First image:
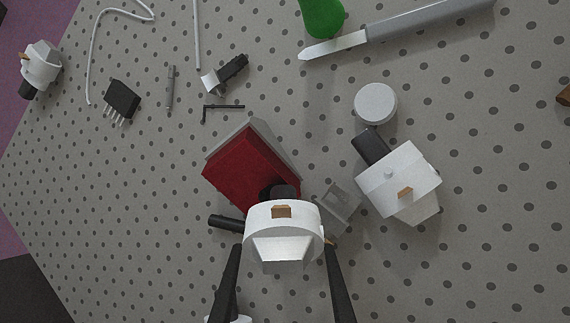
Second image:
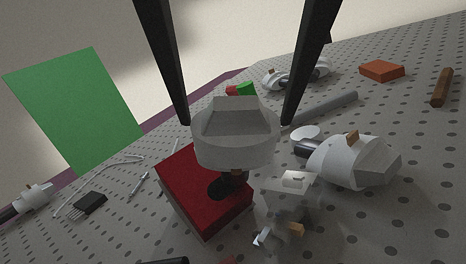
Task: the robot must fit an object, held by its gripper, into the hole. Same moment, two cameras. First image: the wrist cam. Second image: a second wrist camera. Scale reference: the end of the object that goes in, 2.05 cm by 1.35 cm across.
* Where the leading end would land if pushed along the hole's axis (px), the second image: (234, 180)
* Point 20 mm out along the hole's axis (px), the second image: (220, 174)
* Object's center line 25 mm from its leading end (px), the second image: (235, 158)

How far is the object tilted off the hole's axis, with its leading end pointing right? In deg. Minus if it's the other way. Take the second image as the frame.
0

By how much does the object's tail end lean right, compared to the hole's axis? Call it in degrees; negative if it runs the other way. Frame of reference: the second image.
0
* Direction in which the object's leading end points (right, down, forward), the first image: [0.00, -0.45, 0.89]
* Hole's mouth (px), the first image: (271, 194)
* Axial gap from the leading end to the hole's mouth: 5 mm
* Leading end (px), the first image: (283, 191)

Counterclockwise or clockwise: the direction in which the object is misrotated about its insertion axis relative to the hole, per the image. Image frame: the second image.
clockwise

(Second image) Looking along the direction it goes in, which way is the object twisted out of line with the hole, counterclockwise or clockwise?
It's twisted 37° clockwise out of line.
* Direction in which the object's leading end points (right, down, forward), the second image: [0.00, 0.62, 0.79]

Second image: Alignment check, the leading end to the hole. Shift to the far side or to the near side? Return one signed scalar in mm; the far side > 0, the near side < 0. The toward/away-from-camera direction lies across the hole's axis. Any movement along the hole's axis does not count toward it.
-6

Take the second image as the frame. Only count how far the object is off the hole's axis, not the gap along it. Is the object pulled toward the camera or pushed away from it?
pushed
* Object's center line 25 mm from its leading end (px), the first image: (283, 211)
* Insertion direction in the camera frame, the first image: [0.00, -0.45, 0.89]

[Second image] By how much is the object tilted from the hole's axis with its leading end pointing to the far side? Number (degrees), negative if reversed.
0
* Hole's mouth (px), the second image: (221, 187)
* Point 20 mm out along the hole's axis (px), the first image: (270, 209)
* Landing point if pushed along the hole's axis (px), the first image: (283, 188)
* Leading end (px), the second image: (234, 176)

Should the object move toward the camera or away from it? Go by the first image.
away

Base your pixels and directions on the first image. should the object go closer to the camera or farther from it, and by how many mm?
farther from the camera, 6 mm
